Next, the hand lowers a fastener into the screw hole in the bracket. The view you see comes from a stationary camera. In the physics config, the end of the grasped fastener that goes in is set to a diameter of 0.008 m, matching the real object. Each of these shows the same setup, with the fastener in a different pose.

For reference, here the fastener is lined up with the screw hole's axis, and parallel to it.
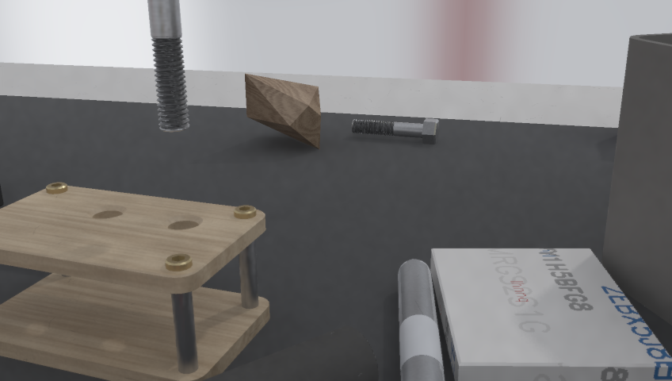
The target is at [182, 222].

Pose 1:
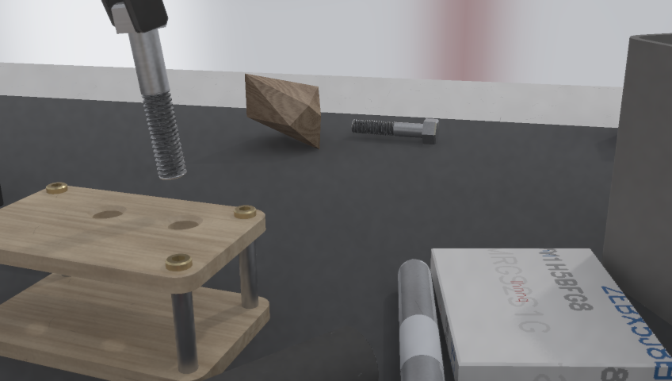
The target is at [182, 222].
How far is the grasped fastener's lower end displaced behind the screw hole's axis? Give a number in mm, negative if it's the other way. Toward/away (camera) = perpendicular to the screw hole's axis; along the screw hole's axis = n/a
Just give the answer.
+8.1
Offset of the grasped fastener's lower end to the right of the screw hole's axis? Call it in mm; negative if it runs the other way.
-1.5
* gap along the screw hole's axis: 11.1 mm

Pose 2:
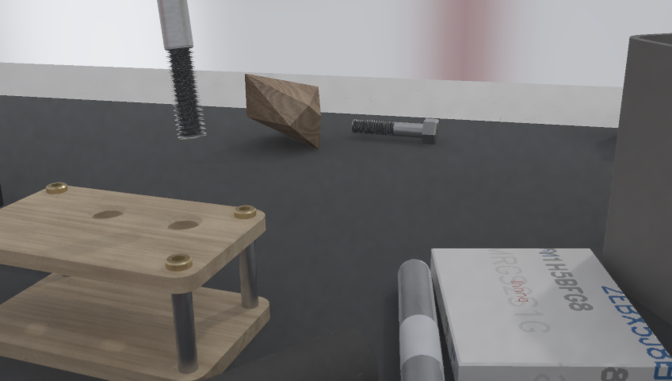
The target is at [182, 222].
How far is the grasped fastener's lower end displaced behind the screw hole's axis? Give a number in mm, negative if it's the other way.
+3.9
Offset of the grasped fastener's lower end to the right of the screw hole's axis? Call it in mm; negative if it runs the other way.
+4.4
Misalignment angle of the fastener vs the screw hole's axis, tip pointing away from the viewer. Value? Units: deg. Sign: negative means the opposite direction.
-9.9
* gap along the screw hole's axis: 22.7 mm

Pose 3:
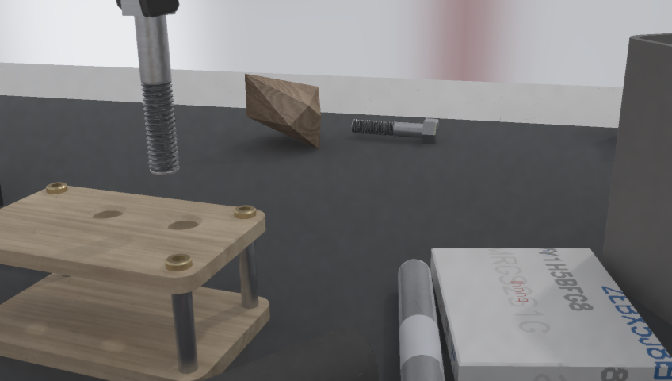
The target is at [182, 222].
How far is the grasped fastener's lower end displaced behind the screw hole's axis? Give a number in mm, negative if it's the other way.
-1.3
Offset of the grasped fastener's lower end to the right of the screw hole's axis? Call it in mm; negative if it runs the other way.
-3.5
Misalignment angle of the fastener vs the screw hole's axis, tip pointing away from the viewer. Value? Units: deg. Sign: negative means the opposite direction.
0.0
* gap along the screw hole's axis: 15.6 mm

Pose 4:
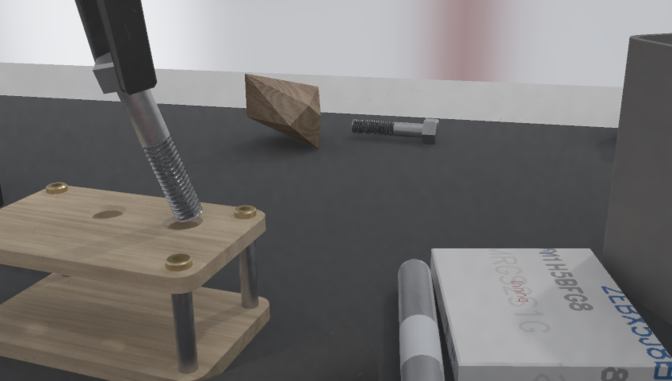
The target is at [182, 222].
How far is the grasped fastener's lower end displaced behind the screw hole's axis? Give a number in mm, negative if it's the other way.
+0.1
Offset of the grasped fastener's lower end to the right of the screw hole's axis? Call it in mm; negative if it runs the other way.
+2.0
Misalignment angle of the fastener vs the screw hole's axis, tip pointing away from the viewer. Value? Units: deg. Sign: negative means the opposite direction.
+6.8
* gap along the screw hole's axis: 1.9 mm

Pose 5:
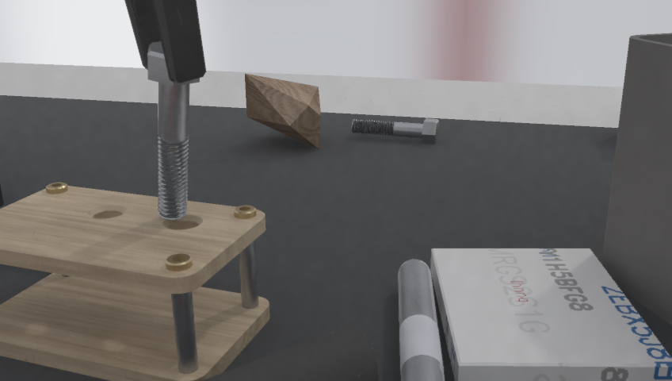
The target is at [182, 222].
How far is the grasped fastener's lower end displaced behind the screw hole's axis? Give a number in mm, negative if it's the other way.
+3.2
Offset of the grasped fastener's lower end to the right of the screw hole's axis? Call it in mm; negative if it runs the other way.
-2.6
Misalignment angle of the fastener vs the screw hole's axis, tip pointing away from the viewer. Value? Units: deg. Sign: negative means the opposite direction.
+11.3
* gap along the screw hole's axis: 1.6 mm

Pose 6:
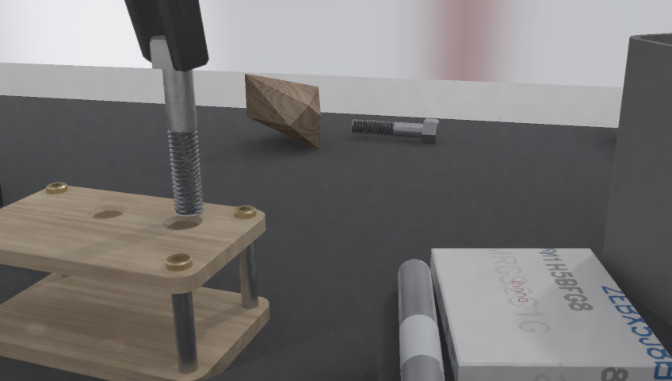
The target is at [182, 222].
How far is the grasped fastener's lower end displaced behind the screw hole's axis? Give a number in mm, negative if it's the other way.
+0.8
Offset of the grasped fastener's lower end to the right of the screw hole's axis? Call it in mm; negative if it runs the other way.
+2.0
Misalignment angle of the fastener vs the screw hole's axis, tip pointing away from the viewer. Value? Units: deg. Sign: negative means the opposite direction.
0.0
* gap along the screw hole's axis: 2.3 mm

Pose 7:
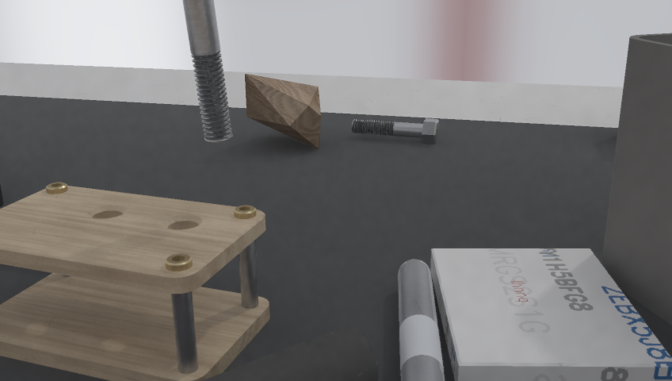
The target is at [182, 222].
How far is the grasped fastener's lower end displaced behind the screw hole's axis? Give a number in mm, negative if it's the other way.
+4.3
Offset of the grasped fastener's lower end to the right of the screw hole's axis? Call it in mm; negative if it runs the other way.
+11.4
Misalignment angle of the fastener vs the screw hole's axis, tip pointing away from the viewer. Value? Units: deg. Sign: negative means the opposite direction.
+3.8
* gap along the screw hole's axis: 22.0 mm
